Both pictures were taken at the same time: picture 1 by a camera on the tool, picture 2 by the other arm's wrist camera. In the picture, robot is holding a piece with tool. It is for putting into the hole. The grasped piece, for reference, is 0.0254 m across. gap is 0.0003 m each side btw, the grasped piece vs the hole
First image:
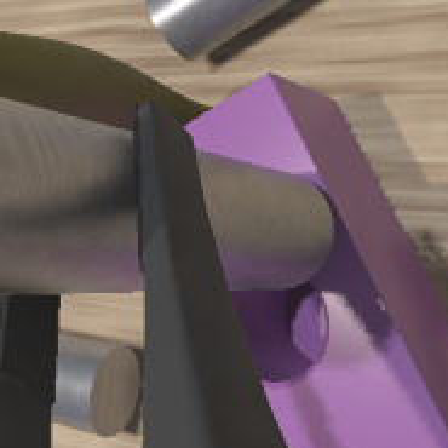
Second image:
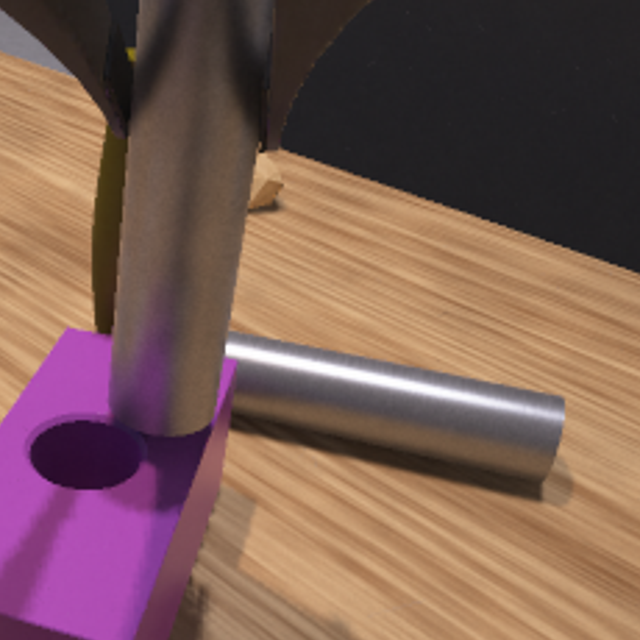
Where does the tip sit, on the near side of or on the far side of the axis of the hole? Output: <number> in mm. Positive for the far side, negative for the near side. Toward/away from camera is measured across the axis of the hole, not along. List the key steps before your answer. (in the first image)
The first image: tip at [276, 230], hole at [267, 322]
The second image: tip at [161, 403], hole at [85, 449]
Let g be the gap along the axis, d the offset away from the first image's camera, and s the offset downward in the first image
s ≈ -20.0 mm
In the first image it looks -4.8 mm out along the axis: 0.42 g + 0.9 d + 0.1 s = -4.8
In the second image it looks 11.6 mm out along the axis: 0.78 g + 0.41 d - 0.47 s = 11.6
Solving: g = 5.9 mm, d = -5.9 mm
Answer: -5.9
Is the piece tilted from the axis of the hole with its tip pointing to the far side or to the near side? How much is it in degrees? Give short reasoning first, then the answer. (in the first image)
If it were straight, the piece would be seen about 24° from end-on
It's seen about 23° from end-on
Its tail end leans 24 - 23 = 1° to the near side, so its tip points to the far side
Answer: 1° to the far side
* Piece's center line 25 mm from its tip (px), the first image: [226, 224]
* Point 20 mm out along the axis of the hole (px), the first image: [226, 327]
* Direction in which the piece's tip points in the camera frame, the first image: [0.54, 0.13, 0.83]
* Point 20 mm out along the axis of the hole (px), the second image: [88, 377]
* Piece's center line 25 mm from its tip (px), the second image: [172, 311]
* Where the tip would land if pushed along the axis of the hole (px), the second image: [159, 422]
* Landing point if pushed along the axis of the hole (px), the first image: [287, 230]
